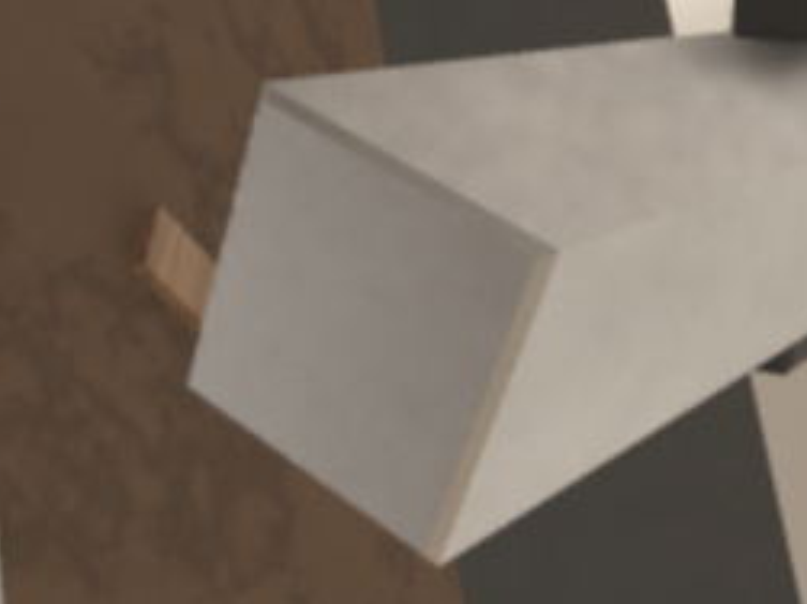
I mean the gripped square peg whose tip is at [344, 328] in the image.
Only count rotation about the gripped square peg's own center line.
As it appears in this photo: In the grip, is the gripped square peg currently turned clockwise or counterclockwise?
Clockwise
